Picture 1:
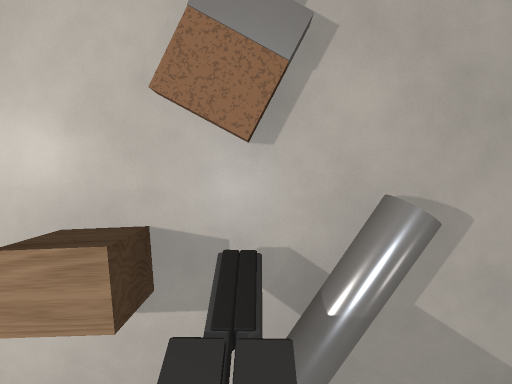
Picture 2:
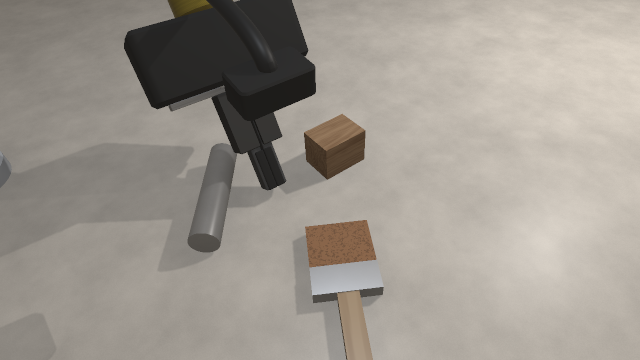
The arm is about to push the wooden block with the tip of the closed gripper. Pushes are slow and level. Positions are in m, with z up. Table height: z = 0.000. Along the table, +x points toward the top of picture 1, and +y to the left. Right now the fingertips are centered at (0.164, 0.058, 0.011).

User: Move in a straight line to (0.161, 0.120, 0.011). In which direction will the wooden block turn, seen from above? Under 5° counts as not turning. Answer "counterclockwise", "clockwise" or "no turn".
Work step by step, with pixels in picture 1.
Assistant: The push goes from (240, 261) to (128, 265).
In picture 1, it goes mostly left.
The center of mass is at (83, 274). Projected to the push's height, it's at (96, 267).
The push's line passes through the center of mass.
Pushing left, through the center of mass, slides it with almost no turn.
Answer: no turn

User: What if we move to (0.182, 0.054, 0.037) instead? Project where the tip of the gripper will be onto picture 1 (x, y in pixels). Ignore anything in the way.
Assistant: (245, 243)

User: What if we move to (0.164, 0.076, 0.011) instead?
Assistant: (209, 261)

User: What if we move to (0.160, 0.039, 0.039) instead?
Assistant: (281, 292)

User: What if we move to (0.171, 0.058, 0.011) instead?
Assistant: (240, 248)

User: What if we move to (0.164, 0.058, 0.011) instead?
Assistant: (240, 261)
